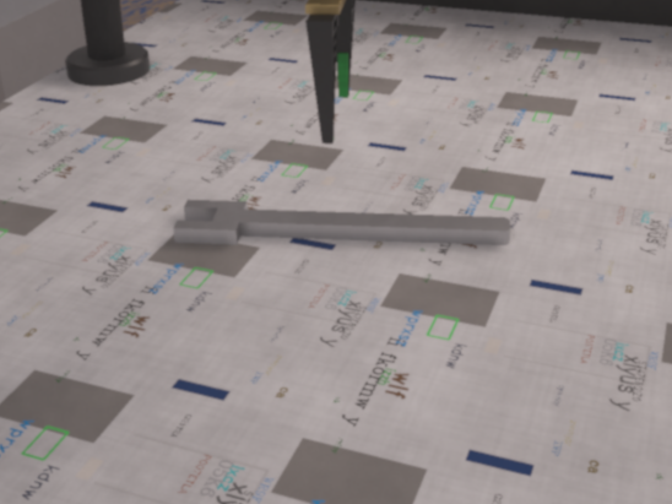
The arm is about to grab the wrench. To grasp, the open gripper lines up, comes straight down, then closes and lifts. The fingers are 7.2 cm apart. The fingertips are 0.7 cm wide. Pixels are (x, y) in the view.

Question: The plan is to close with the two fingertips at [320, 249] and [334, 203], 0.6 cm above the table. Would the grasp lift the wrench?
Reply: Yes
